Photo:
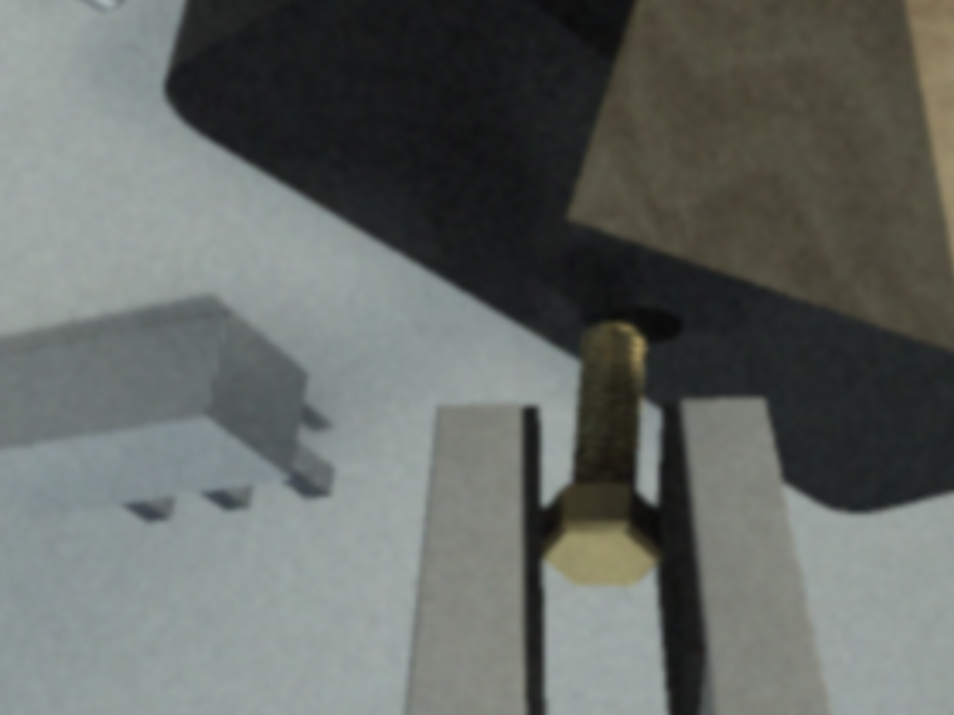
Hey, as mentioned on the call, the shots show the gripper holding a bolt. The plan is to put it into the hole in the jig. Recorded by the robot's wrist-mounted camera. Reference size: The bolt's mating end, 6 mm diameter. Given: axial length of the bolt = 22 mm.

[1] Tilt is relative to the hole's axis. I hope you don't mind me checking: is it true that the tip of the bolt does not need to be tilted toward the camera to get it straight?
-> No
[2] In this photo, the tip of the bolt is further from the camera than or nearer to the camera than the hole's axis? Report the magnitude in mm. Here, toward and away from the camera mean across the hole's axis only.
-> 0 mm
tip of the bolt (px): (613, 341)
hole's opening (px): (644, 325)
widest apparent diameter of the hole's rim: 79 px
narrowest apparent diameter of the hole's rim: 38 px
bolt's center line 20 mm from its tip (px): (600, 534)
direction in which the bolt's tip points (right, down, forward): [0.07, -0.65, 0.76]
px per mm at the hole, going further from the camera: 5.2
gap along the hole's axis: 2 mm
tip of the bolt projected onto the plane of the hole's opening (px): (614, 326)
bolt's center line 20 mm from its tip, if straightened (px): (604, 553)
